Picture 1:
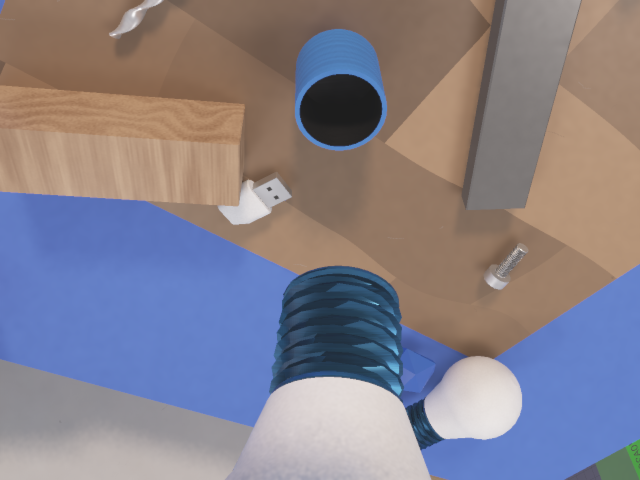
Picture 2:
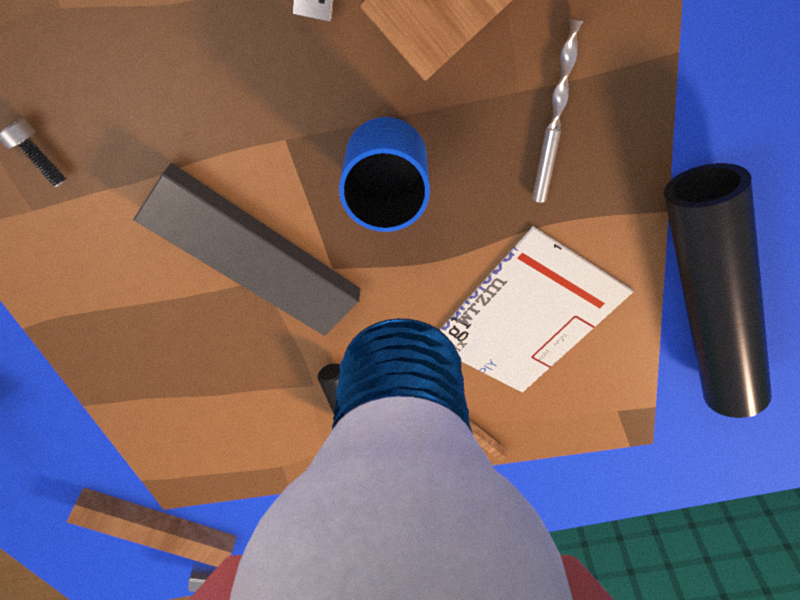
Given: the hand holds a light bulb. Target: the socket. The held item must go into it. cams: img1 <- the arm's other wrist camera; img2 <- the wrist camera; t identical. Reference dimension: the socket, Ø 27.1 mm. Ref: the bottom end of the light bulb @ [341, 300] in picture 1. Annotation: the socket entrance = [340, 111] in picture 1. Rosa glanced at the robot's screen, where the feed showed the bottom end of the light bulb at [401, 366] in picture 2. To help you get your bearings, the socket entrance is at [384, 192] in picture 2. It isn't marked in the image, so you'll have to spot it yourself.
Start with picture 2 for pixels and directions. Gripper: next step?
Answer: Swing the light bulb's rear end 6.5 degrees farther from the camera, pivoting on its leading end. Move the light bulb 5.5 mm left and 0.5 mm farther from the camera. Then push it straight in.

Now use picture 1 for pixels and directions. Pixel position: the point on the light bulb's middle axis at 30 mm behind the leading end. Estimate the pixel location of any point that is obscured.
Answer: [334, 433]

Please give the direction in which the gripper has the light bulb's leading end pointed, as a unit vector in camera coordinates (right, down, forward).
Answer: [0.07, -0.73, 0.68]

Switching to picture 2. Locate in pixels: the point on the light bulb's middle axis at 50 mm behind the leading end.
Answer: [401, 581]

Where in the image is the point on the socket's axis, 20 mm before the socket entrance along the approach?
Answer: [382, 221]

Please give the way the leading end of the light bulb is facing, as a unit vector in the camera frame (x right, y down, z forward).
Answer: [0.00, -0.50, 0.87]

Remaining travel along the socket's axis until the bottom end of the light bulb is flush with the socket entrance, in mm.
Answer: 84.9 mm

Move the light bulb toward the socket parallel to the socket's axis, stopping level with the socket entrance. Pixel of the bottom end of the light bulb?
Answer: [401, 191]

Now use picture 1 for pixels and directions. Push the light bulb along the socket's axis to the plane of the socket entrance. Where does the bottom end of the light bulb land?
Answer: [329, 101]

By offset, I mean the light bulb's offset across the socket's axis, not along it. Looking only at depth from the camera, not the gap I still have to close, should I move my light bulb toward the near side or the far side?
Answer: Toward the far side.

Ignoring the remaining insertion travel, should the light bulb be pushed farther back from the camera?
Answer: Yes.
